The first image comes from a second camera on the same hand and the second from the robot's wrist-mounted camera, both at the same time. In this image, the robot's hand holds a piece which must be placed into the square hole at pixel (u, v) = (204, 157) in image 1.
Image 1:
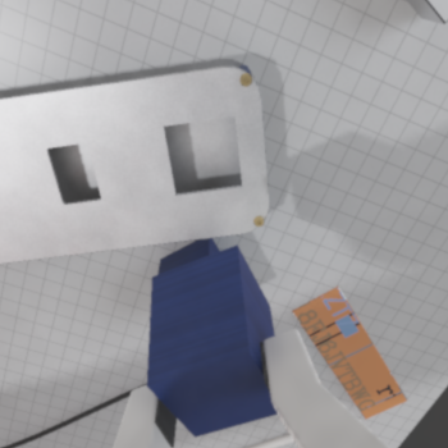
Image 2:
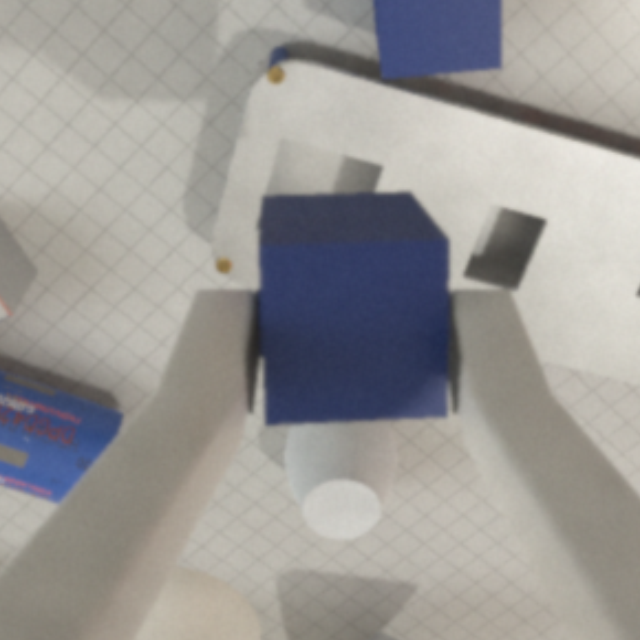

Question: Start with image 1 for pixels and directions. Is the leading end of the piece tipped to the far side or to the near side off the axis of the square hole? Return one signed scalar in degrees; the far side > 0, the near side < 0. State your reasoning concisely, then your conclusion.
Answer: Leading end at [213, 291]
30 mm back along its center line: [217, 366]
If it were straight, that would be at [213, 347]
The difference has a component of 20.9 px to the far side
At about 2.92 px/mm, that's 20.9 / 2.92 = 7.2 mm
Its back end leans asin(7.2 / 30) = 14° that way, so its leading end points to the near side
=> -14
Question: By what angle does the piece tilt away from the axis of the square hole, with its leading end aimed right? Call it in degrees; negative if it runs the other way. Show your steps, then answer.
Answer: Leading end at [213, 291]
30 mm back along its center line: [217, 366]
If it were straight, that would be at [213, 347]
The difference has a component of 5.0 px right
At about 3.64 px/mm, that's 5.0 / 3.64 = 1.4 mm
Its back end leans asin(1.4 / 30) = 3° that way, so its leading end points left
=> -3
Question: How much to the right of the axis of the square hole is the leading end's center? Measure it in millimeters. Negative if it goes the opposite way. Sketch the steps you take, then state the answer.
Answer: Leading end at [213, 291], square hole at [204, 157]
Gap along the axis ≈ 75.3 mm
Pushed straight in, it lands at [212, 204]
Its miss has a component of 9.4 px right
Scale that way ≈ 2.38 px/mm
Offset = 9.4 / 2.38 = 3.9 mm
=> +3.9
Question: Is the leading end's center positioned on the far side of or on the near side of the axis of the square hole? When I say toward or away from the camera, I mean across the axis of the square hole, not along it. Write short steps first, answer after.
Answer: Image 1: leading end at [213, 291], square hole at [204, 157]
Image 2: leading end at [337, 265], square hole at [318, 198]
Let g be the gap along the axis, d the offset away from image 1's camera, and s the offset to the right in image 1
s ≈ 4.0 mm
In image 1 it looks 40.1 mm out along the axis: 0.28 g + 0.96 d - 0.03 s = 40.1
In image 2 it looks 12.6 mm out along the axis: 0.41 g - 0.84 d - 0.36 s = 12.6
Solving: g = 75.2 mm, d = 20.0 mm
=> far side
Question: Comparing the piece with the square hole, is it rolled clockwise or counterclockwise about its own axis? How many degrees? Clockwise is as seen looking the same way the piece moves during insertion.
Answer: counterclockwise, 17°
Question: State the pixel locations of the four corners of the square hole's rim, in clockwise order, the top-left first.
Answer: [163, 126], [234, 116], [242, 187], [175, 195]
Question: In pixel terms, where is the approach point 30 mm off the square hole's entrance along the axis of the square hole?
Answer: [203, 182]
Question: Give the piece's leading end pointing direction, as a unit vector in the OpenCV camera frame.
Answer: [-0.05, -0.74, 0.67]
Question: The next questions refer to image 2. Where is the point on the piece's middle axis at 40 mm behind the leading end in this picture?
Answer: [355, 331]
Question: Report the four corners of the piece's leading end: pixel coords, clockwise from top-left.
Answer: [261, 195], [410, 191], [410, 332], [266, 338]
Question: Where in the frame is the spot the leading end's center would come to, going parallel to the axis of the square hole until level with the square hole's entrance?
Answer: [336, 130]
